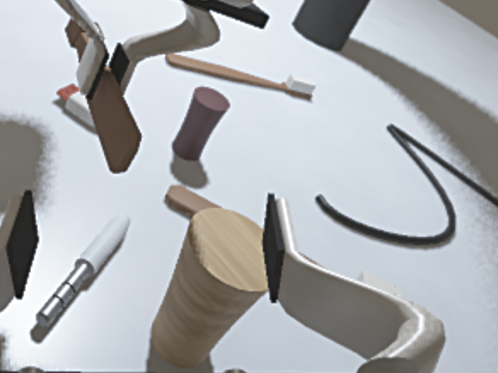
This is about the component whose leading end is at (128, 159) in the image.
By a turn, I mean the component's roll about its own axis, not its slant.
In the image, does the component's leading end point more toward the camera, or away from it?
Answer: toward
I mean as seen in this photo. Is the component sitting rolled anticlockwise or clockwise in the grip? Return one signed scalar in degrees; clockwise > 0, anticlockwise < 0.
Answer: +7
